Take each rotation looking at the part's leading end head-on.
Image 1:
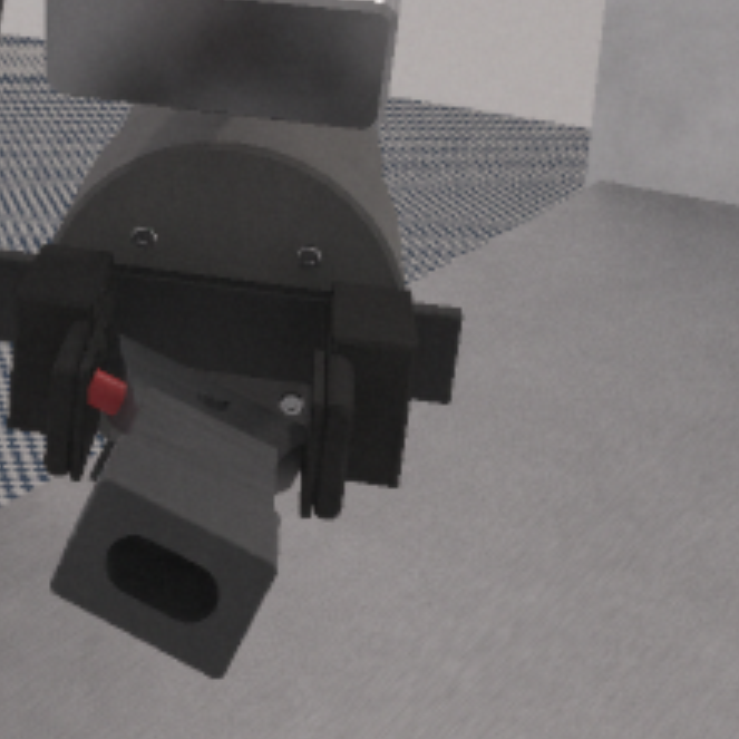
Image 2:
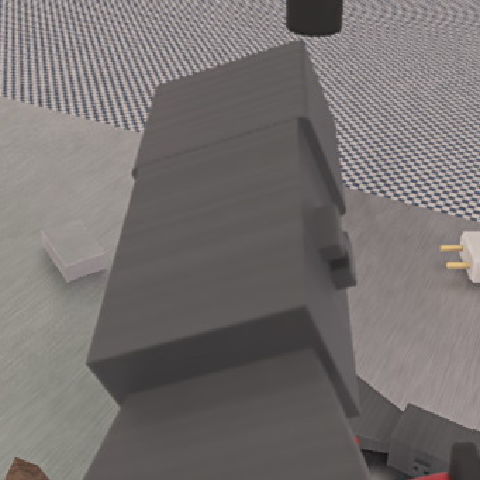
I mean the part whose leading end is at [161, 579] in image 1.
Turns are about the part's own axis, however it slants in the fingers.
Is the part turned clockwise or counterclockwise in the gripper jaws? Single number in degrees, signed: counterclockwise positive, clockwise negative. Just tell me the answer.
-19
